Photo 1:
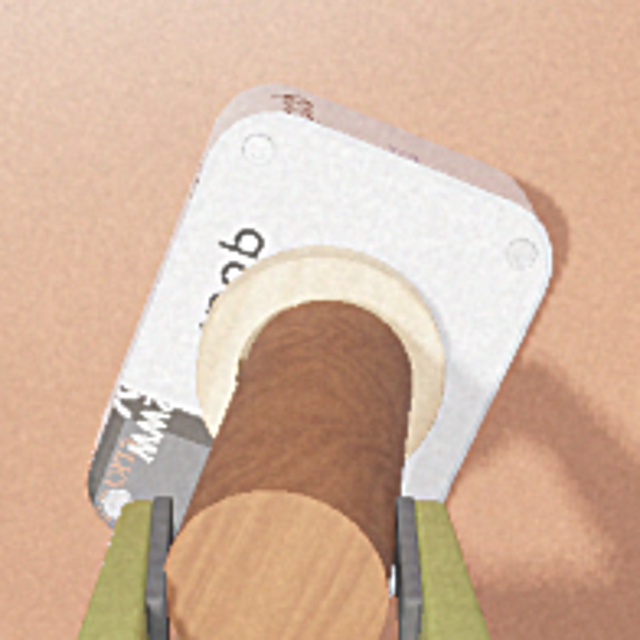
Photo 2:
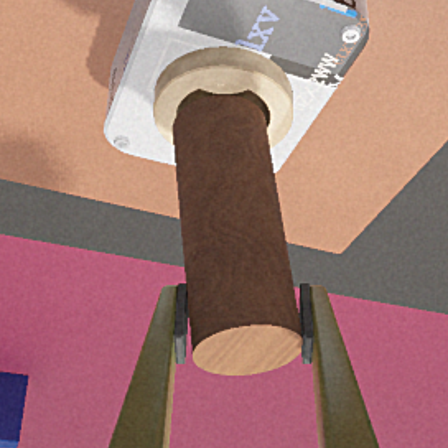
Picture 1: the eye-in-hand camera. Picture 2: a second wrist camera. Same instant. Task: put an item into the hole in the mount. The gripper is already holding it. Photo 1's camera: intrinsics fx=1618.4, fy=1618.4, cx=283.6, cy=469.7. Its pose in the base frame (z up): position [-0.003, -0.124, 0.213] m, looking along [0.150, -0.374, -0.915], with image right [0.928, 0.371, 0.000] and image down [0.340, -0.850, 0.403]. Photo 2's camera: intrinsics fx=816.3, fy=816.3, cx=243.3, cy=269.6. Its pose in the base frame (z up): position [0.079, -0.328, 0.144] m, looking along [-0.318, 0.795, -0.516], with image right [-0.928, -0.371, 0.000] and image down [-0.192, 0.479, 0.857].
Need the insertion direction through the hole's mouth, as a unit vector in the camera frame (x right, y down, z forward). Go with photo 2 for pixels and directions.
[0.00, -0.86, 0.52]
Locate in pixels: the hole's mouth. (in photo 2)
(223, 117)
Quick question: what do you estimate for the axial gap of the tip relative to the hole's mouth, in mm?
2.4 mm
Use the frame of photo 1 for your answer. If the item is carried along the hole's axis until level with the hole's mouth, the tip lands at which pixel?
(327, 374)
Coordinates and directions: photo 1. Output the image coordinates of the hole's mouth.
(320, 379)
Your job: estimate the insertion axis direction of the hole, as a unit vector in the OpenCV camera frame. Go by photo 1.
[0.00, -0.40, 0.92]
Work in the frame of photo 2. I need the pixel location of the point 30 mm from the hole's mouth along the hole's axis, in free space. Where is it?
(221, 224)
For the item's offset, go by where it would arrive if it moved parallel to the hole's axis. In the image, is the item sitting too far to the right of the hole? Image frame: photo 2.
No
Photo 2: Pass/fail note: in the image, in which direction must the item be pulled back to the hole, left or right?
Right
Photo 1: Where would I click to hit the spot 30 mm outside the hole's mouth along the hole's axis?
(325, 472)
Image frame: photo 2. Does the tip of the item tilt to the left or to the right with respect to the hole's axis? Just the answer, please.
left
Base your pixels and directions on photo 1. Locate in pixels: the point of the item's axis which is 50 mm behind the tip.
(284, 556)
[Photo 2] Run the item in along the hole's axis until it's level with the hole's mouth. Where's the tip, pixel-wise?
(219, 120)
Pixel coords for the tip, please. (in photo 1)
(328, 380)
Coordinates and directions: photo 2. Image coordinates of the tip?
(219, 128)
